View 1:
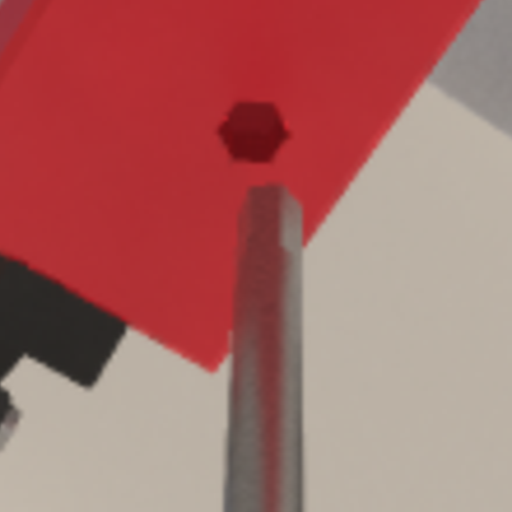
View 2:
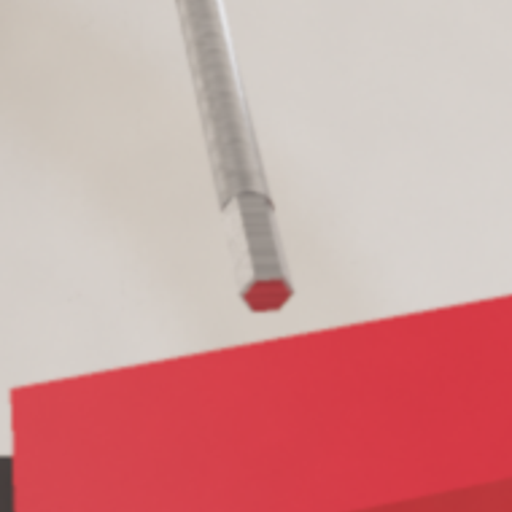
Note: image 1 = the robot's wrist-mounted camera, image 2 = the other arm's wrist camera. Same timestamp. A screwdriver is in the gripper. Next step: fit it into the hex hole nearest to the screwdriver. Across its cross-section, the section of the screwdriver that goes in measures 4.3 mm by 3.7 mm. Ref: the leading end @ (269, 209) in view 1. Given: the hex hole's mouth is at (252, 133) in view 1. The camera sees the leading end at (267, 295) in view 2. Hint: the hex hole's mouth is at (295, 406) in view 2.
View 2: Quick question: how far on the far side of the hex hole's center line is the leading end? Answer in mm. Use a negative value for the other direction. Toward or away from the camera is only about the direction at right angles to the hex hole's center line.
-1.4
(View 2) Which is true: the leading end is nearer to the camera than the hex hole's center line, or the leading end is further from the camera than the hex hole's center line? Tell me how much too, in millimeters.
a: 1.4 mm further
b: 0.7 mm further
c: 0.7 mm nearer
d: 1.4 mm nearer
d
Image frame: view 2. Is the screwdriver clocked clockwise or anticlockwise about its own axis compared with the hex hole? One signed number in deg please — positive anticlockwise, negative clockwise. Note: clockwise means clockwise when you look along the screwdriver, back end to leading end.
11
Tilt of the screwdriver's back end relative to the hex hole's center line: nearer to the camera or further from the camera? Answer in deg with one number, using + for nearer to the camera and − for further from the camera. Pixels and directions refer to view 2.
-2
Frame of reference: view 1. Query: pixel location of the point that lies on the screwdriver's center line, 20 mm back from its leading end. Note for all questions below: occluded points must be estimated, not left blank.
(266, 350)
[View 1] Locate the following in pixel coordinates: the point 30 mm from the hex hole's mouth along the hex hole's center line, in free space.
(258, 340)
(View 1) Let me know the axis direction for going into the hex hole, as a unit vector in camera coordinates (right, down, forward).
[-0.02, -0.61, 0.79]
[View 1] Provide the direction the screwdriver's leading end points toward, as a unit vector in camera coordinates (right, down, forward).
[0.01, -0.60, 0.80]
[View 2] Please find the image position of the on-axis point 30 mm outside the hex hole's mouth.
(235, 146)
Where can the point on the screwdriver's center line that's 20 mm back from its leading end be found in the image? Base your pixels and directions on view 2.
(230, 139)
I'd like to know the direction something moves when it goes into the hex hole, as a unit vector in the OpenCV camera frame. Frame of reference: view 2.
[0.26, 0.73, -0.63]
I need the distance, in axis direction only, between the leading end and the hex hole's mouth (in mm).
10.1
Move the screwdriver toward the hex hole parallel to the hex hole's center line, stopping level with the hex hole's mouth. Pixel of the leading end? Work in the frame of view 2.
(289, 394)
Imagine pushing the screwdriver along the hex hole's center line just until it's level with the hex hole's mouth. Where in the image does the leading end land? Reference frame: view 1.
(267, 146)
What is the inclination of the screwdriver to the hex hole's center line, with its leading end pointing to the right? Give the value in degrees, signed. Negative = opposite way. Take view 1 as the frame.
1
